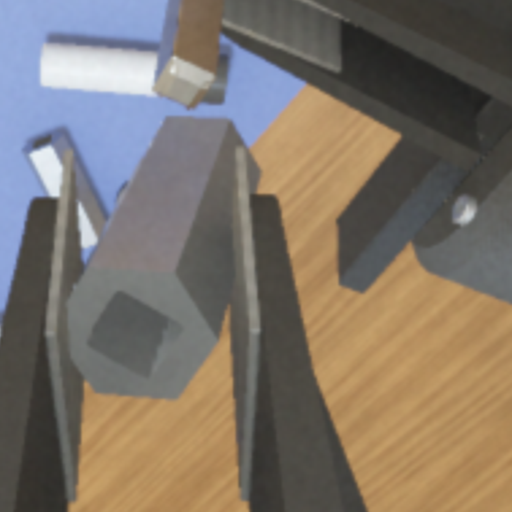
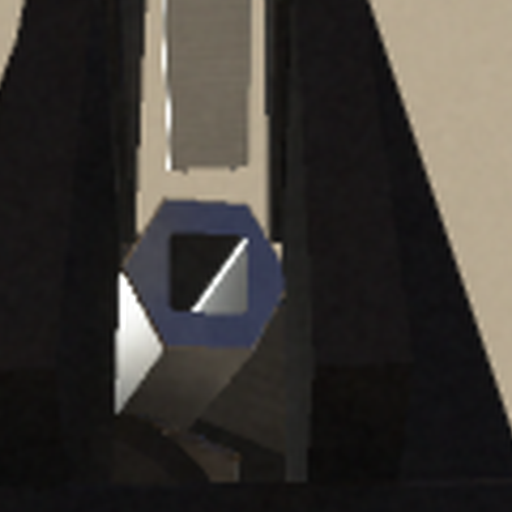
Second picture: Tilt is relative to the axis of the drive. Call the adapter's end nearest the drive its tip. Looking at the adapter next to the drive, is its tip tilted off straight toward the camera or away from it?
Its tip is tilted off toward the camera.
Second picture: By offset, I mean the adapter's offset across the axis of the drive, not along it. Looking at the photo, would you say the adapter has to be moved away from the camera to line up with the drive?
Yes
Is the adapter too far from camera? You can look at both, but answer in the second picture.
No
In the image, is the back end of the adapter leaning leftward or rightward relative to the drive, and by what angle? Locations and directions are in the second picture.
Leftward, 14°
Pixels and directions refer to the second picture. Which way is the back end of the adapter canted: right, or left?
It's canted left.
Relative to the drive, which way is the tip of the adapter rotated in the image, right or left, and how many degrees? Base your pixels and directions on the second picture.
Right, 14 degrees
